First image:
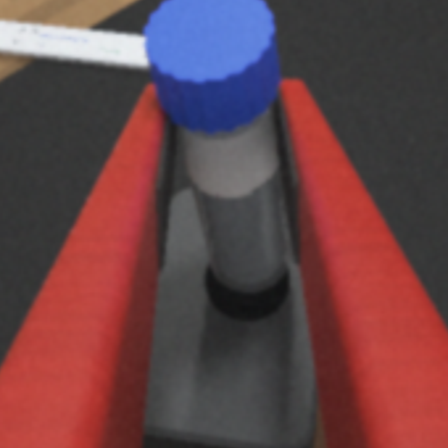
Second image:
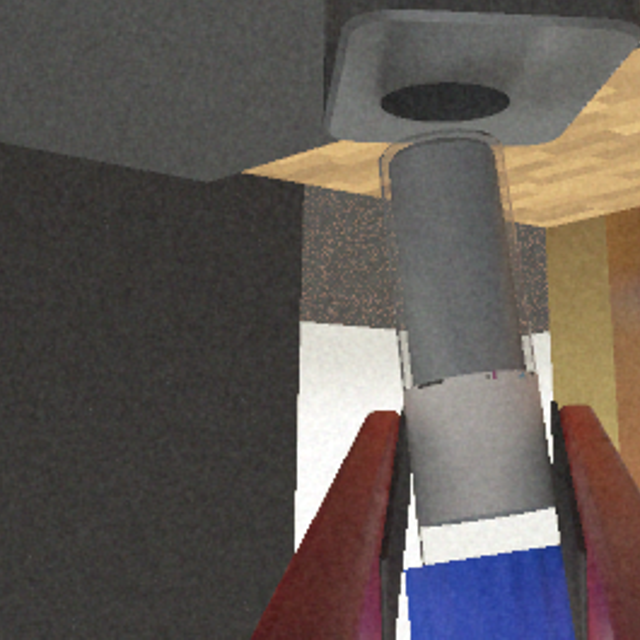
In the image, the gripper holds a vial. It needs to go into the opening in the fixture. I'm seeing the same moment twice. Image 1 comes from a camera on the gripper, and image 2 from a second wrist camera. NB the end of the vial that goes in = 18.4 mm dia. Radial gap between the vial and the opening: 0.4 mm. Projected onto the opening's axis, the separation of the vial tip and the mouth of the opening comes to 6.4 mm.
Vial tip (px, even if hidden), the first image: [251, 253]
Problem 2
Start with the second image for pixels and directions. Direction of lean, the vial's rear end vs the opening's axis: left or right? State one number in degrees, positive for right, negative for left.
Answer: 6
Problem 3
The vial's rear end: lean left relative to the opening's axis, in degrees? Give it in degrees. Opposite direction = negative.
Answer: -6
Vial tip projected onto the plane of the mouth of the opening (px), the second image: [439, 107]
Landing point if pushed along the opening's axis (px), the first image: [251, 271]
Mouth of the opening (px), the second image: [445, 103]
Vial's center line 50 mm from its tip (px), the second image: [486, 509]
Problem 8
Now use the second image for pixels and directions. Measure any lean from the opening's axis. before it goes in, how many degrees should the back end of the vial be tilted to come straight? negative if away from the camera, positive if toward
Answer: -3°
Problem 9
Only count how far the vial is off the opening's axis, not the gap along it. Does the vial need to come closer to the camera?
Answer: Yes.
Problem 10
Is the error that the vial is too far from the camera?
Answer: Yes
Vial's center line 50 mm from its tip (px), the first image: [222, 101]
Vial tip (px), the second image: [440, 149]
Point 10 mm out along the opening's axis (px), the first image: [247, 250]
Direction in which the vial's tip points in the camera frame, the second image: [-0.14, -0.91, 0.39]
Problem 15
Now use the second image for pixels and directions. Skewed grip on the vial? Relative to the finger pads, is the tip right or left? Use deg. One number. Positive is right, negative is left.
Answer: -6
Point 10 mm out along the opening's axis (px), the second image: [446, 169]
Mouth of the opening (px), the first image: [247, 278]
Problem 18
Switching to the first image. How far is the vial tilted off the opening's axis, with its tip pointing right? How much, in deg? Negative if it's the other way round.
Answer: 6
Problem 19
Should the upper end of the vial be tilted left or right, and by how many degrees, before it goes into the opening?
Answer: Right, 6 degrees
